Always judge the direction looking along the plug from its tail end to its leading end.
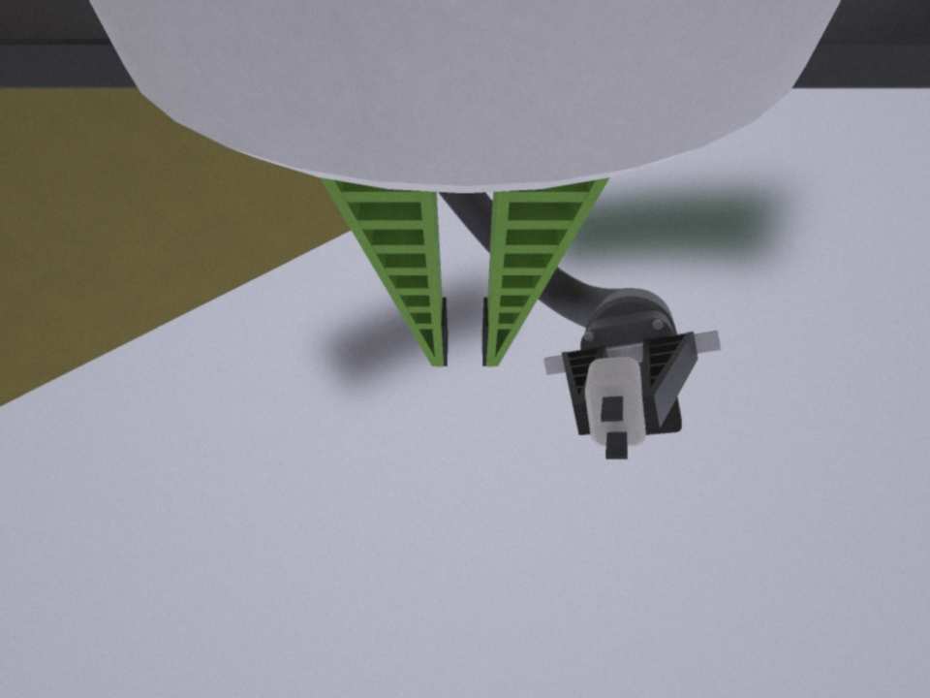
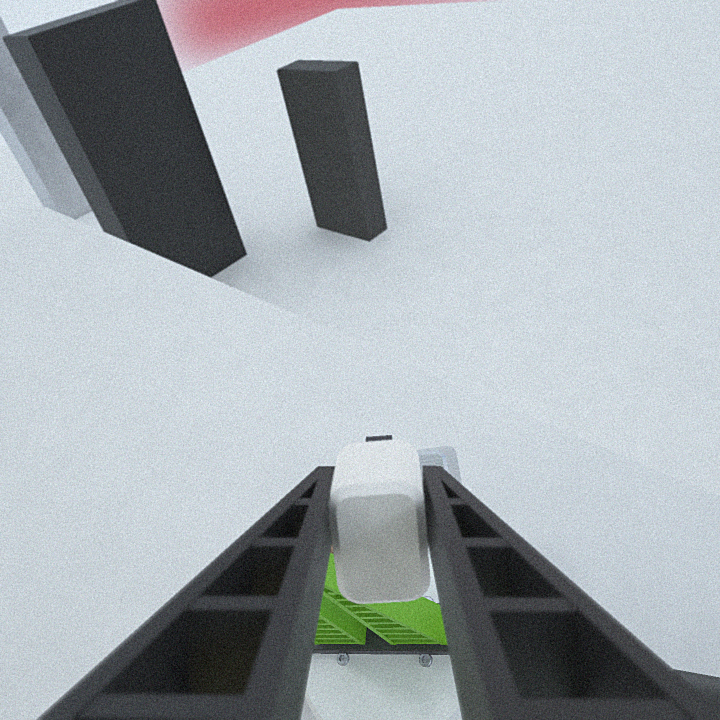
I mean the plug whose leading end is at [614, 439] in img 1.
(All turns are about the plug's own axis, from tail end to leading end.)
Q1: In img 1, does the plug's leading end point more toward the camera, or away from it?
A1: toward

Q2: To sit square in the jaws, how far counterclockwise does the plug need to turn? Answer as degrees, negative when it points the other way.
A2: -5

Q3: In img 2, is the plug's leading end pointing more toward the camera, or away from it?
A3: away
